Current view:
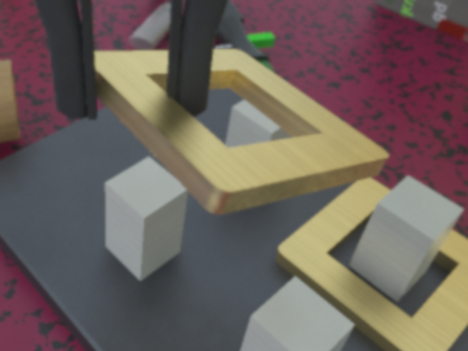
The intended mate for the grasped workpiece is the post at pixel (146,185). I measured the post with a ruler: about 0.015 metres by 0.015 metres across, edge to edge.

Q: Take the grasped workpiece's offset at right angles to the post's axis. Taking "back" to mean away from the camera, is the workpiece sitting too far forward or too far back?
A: too far forward
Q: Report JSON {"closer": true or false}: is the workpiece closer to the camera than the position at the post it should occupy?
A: {"closer": true}
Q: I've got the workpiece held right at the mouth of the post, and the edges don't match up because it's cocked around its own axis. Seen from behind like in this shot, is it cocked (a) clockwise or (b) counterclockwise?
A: a
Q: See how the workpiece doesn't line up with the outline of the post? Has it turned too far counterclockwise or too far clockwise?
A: clockwise
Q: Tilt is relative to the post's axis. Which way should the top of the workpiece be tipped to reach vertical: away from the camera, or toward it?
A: toward
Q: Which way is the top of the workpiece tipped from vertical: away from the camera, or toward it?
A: away
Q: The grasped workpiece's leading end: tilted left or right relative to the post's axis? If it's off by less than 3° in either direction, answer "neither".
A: left
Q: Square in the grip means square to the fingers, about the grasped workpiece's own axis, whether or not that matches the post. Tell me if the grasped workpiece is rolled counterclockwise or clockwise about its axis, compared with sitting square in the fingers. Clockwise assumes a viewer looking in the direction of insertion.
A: counterclockwise
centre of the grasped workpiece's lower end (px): (225, 123)
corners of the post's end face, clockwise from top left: (105, 182), (148, 156), (188, 188), (144, 218)
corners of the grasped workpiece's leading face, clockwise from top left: (73, 73), (232, 66), (381, 175), (212, 218)
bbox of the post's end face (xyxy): [105, 156, 188, 218]
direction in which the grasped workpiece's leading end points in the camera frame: [-0.25, 0.84, 0.48]
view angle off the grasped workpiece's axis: 64.1°
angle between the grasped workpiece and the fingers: 19.2°
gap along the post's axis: 34 mm
